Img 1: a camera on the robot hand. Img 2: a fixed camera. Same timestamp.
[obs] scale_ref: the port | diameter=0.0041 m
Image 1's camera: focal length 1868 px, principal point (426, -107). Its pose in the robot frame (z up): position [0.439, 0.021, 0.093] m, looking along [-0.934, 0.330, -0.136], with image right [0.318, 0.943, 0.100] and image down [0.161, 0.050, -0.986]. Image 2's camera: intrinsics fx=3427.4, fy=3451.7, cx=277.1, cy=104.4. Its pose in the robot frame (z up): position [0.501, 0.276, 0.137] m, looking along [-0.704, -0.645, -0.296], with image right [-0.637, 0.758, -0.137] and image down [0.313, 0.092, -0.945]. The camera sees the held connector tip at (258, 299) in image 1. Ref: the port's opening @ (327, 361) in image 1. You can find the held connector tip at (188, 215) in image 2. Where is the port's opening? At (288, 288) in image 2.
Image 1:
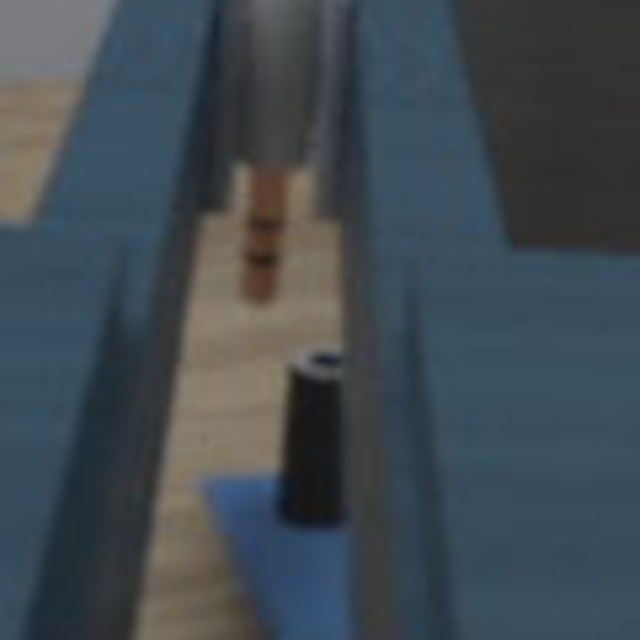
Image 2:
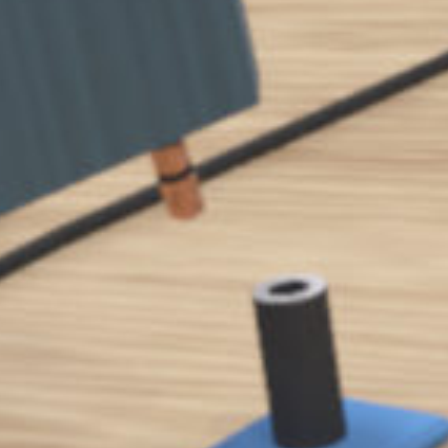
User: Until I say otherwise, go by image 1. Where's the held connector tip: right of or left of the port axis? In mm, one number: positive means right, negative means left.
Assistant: -7
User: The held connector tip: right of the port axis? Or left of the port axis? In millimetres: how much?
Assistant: 7 mm left
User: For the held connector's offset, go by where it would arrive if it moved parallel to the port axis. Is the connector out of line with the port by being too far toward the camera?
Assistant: Yes
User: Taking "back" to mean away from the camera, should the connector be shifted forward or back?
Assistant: back
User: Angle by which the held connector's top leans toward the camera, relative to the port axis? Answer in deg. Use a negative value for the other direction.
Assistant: +9.5
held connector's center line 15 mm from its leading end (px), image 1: (273, 146)
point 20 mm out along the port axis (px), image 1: (347, 152)
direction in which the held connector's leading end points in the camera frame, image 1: [-0.11, 0.95, 0.30]
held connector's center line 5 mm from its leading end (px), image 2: (173, 167)
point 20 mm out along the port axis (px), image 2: (259, 83)
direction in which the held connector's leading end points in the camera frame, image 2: [0.27, 0.89, 0.38]
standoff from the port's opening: 8 mm
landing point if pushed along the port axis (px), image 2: (200, 290)
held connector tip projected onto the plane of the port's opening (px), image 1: (250, 379)
